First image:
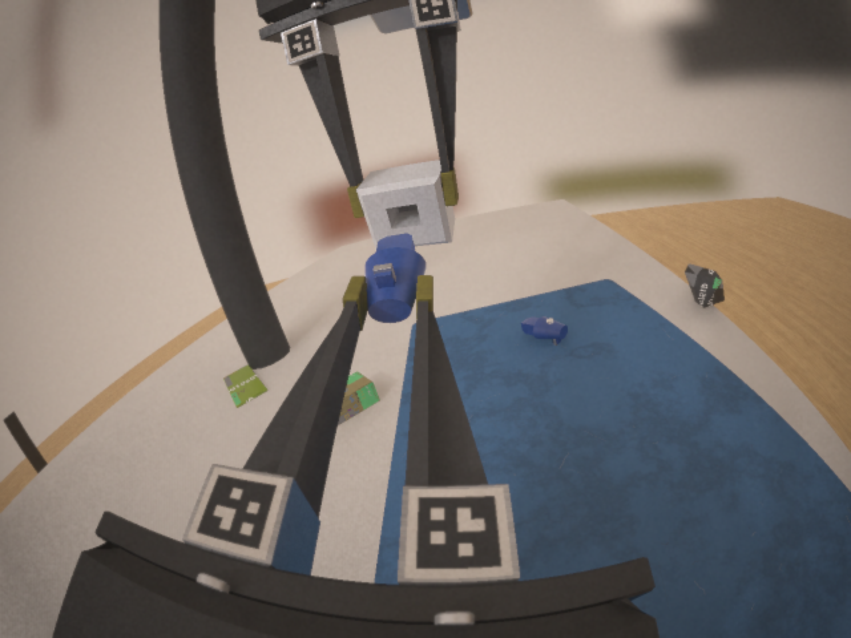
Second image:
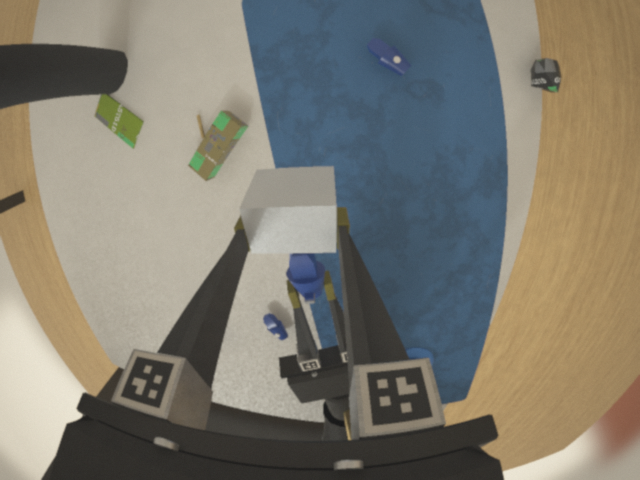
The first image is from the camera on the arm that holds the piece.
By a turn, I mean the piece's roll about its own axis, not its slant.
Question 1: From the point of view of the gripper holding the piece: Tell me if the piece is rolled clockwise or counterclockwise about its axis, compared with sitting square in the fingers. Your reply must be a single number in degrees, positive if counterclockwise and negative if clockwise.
9
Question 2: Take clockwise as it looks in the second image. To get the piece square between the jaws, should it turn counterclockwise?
yes
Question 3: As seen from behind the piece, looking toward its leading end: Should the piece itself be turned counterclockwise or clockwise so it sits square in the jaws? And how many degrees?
clockwise, 9°
